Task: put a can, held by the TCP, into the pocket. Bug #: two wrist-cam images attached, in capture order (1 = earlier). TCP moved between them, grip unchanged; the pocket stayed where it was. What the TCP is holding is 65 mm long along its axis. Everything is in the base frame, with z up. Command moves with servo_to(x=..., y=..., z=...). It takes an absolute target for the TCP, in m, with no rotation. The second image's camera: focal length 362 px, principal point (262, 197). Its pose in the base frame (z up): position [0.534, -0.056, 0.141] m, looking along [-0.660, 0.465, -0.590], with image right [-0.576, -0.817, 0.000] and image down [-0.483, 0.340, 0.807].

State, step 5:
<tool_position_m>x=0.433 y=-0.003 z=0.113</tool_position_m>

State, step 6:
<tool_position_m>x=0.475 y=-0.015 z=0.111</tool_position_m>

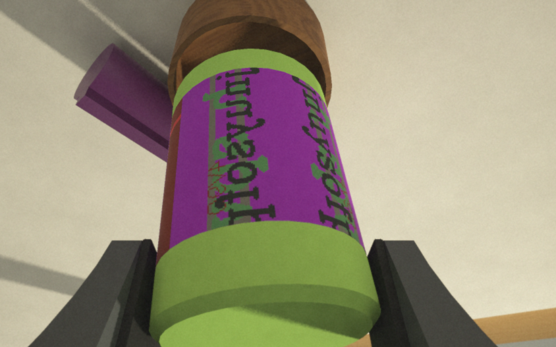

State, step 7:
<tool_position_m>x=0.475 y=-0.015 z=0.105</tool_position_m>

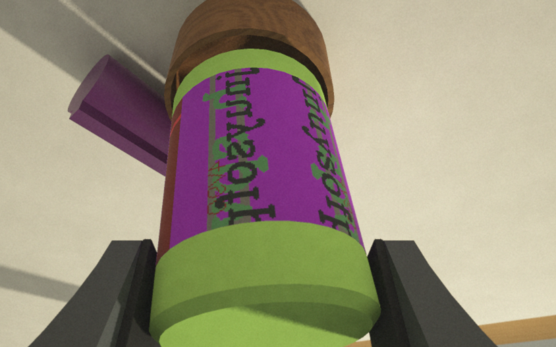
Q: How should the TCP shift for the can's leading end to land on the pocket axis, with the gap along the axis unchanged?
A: servo_to(x=0.475, y=-0.015, z=0.105)
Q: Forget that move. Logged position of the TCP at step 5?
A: x=0.433 y=-0.003 z=0.113
